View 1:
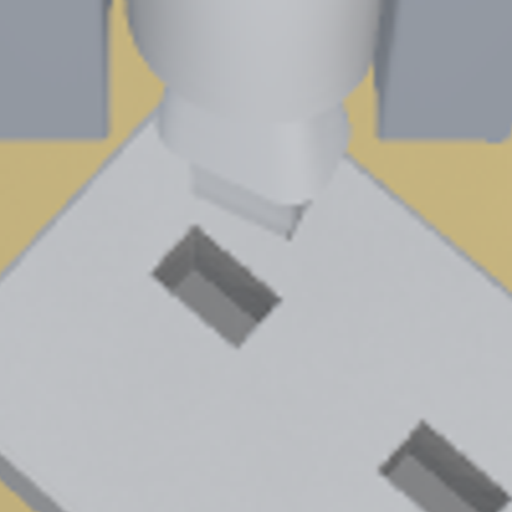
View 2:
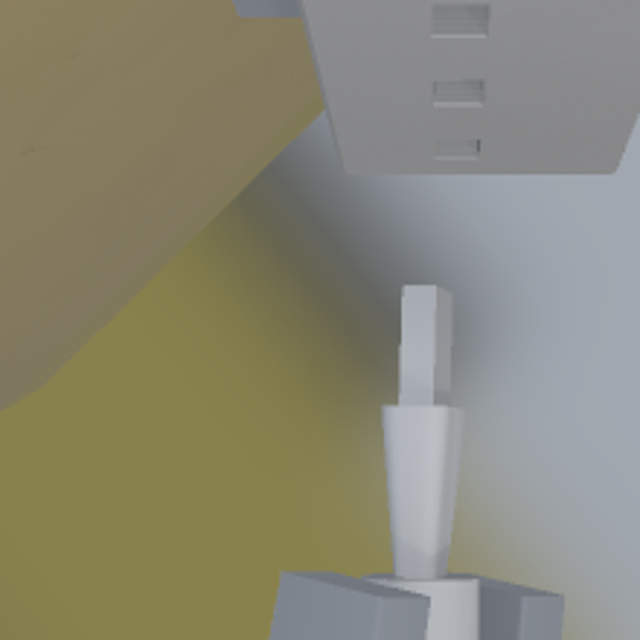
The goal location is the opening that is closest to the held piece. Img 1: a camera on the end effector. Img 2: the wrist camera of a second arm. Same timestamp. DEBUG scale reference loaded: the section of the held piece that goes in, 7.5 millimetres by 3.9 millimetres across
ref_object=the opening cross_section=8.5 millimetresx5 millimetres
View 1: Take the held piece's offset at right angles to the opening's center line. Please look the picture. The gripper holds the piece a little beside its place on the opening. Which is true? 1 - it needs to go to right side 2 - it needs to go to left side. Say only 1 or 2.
2
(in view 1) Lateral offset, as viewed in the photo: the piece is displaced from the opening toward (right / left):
Right
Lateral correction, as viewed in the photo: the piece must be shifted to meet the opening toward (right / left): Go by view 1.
Left
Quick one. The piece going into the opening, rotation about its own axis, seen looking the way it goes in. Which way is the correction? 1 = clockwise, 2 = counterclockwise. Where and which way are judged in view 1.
1
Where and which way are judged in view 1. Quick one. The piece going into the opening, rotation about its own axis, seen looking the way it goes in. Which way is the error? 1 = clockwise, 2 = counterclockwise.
2
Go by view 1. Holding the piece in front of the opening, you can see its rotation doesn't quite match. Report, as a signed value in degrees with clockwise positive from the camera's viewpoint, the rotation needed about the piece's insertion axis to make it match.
+14 degrees
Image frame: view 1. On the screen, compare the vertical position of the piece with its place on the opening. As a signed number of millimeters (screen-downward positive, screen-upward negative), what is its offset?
-2.3 mm
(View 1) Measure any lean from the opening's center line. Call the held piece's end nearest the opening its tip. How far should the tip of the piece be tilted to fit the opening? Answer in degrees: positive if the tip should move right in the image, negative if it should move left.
-2°
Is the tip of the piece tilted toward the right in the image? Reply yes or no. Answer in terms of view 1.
yes
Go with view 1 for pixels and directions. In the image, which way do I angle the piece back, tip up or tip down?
Tip up
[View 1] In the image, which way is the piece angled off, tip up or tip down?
Tip down
